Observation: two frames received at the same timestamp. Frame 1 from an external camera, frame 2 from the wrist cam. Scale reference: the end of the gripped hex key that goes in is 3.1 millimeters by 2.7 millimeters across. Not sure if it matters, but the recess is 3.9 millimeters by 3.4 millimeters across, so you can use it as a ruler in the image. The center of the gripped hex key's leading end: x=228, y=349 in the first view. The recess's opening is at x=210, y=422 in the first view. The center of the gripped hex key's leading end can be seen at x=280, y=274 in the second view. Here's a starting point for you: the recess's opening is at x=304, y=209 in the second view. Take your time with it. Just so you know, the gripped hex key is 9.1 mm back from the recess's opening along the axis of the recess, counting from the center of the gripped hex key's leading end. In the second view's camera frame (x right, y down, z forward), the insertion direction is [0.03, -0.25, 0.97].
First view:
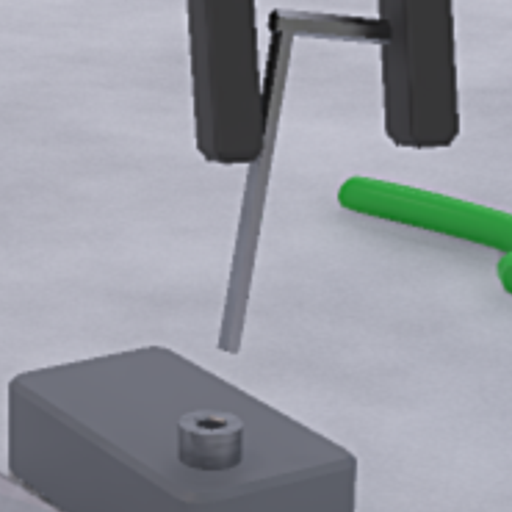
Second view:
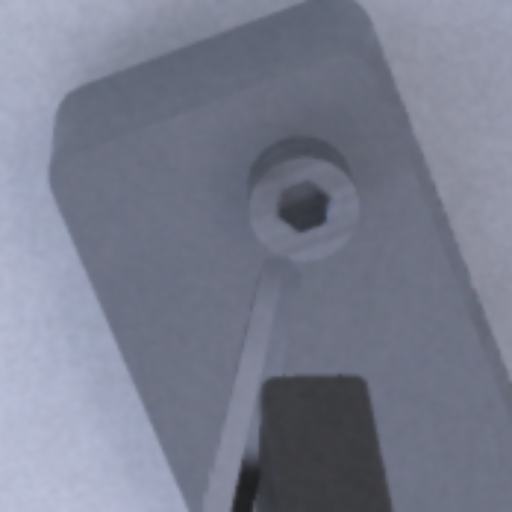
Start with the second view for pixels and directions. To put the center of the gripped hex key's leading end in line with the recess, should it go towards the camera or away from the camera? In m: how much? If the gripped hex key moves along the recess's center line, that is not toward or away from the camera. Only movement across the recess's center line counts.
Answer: 0.0009 m towards

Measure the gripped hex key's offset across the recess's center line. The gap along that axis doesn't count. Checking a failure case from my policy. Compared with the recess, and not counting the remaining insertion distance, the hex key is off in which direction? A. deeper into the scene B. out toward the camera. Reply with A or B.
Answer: A

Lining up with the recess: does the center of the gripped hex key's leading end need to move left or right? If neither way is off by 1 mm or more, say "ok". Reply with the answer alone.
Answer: right

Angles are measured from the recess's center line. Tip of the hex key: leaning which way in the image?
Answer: Right

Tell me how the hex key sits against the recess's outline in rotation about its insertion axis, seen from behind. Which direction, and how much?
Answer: Clockwise, 10 degrees

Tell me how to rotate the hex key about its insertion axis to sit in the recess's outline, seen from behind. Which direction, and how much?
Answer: Counterclockwise, 10 degrees

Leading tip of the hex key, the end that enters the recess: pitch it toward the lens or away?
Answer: Away

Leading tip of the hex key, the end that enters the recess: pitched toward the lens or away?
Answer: Toward the lens
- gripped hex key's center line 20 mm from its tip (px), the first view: x=255, y=192
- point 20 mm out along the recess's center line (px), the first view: x=215, y=270
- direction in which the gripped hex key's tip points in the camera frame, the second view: [0.18, -0.31, 0.94]
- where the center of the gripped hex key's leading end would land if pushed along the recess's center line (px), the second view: x=273, y=226
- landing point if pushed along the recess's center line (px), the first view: x=226, y=417

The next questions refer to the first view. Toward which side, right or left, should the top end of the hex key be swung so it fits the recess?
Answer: left

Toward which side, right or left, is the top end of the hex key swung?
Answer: right
